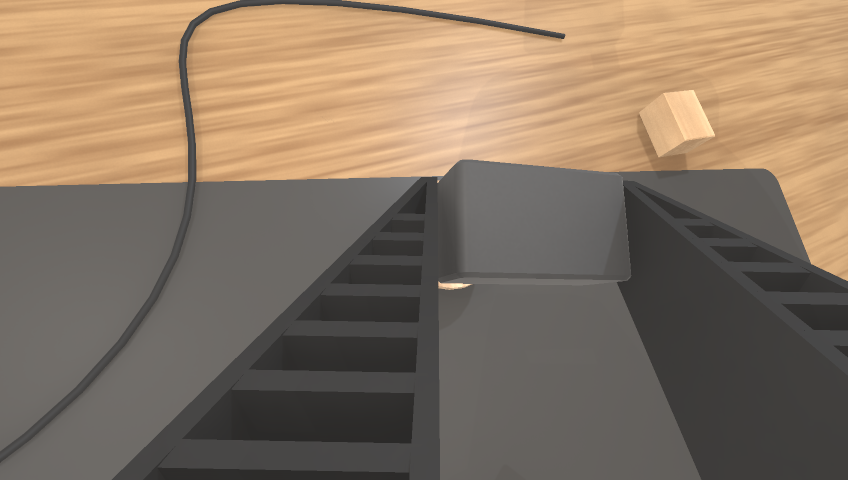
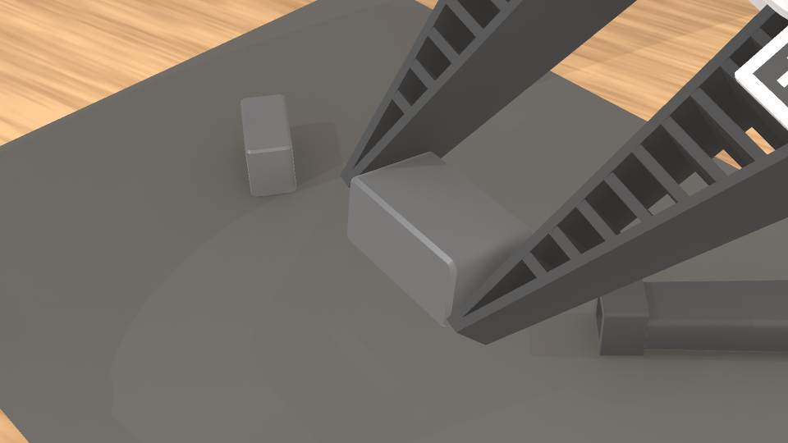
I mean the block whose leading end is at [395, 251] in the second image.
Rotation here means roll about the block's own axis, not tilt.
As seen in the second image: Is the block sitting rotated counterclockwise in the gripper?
Yes
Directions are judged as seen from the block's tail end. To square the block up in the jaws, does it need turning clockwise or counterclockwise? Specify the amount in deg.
Counterclockwise, 15°
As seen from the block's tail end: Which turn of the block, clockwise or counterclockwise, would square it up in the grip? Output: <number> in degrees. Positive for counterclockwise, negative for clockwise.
15
